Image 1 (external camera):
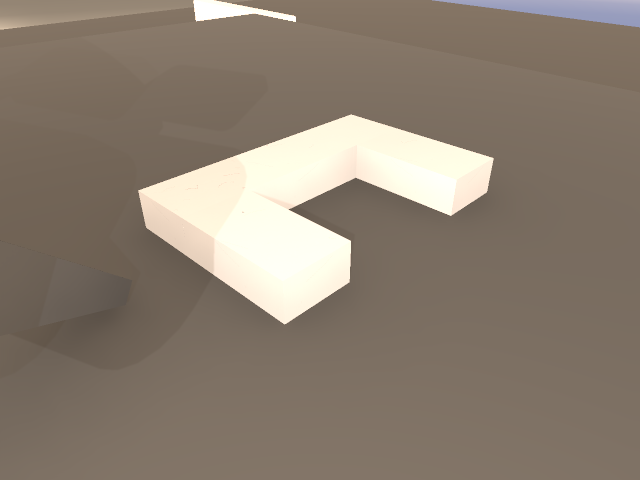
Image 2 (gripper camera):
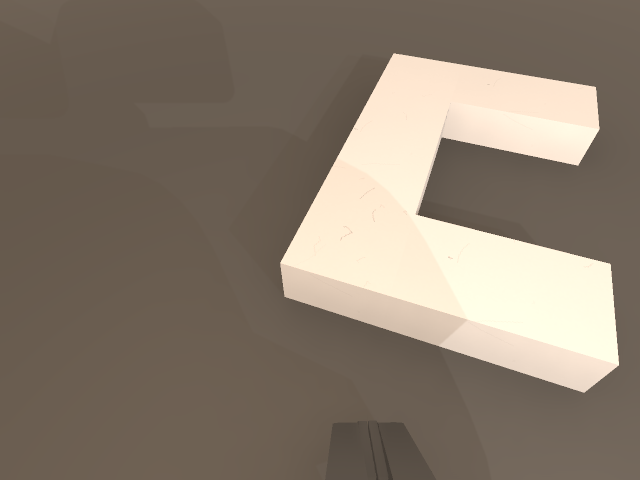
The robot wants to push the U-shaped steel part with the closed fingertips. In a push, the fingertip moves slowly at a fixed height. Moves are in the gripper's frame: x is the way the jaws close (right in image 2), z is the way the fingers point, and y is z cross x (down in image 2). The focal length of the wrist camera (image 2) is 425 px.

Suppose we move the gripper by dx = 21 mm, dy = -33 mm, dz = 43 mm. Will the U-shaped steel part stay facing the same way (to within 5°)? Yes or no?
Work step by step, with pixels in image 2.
The push goes from (366, 434) to (422, 245).
In image 2, it goes mostly up.
The center of mass is at (441, 171). Projected to the push's height, it's at (439, 178).
The push's line passes through the center of mass.
Pushing up, through the center of mass, slides it with almost no turn.
Answer: Yes

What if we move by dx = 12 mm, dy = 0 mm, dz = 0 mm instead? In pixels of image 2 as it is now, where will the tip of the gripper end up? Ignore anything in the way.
(421, 433)
